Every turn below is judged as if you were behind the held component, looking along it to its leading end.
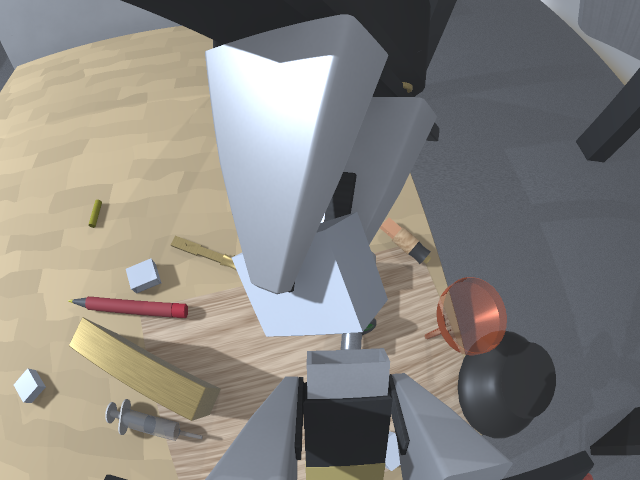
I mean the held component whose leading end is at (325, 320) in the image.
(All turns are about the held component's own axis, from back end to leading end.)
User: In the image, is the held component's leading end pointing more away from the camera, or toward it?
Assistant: away

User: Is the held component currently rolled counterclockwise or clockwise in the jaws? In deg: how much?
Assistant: clockwise, 4°
